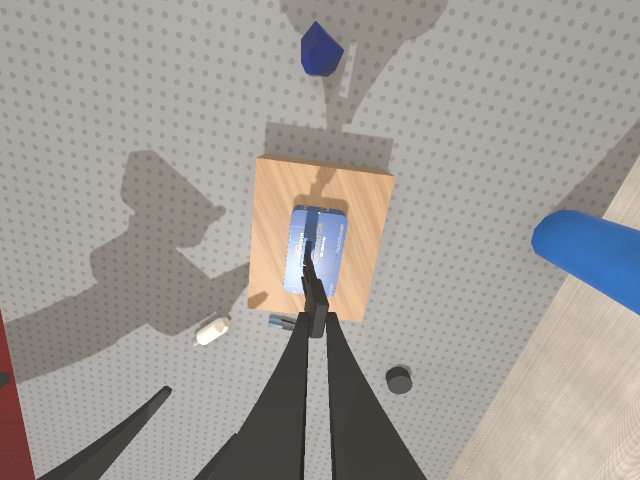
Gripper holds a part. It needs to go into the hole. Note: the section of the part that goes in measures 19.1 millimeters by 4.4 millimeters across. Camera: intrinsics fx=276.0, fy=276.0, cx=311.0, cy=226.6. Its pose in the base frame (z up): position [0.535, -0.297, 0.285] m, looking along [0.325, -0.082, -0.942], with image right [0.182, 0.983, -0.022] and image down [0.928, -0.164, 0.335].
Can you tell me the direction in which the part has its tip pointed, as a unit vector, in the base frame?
[-0.10, -0.16, -0.98]
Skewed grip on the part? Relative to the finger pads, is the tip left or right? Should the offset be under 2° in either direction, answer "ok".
Left
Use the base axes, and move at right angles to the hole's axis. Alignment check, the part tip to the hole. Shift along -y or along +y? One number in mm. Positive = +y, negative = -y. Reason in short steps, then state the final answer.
Move right ≈ 0.4 mm, along [0.26, 0.96, 0.00]
Move farther from the camera ≈ -2.7 mm, along [0.96, -0.26, 0.00]
y: 0.4 × 0.96 + -2.7 × -0.26 = 1.1 mm
Answer: 1.1
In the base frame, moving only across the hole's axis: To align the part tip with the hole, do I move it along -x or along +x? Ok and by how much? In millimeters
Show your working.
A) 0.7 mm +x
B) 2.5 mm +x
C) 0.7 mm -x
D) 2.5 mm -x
Move right ≈ 0.4 mm, along [0.26, 0.96, 0.00]
Move farther from the camera ≈ -2.7 mm, along [0.96, -0.26, 0.00]
x: 0.4 × 0.26 + -2.7 × 0.96 = -2.5 mm
Answer: D
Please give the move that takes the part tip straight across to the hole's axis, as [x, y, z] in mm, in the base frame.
[-2.5, 1.1, 0.0]
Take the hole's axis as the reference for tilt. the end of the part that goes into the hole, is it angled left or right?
left
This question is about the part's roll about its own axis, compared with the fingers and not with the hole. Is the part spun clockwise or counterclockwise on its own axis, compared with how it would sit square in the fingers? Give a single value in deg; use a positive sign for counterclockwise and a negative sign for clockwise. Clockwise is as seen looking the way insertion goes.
-9
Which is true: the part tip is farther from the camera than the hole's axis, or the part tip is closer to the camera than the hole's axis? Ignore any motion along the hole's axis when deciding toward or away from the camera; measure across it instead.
Farther
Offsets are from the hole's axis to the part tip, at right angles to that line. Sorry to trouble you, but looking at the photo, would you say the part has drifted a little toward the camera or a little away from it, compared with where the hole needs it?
away
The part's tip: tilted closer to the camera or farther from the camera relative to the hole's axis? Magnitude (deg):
Closer, 3°
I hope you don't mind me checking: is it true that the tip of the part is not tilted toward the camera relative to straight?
No
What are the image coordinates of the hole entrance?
(307, 253)
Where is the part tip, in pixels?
(305, 267)
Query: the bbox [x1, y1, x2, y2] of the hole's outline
[302, 240, 312, 265]
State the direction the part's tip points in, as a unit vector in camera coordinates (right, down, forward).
[-0.15, -0.40, 0.91]
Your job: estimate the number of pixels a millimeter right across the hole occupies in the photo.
1.4
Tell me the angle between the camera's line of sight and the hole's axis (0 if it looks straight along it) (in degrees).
25°
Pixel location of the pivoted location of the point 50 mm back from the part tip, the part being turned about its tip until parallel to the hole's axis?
(301, 315)
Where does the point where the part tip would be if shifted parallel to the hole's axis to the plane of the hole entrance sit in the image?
(306, 256)
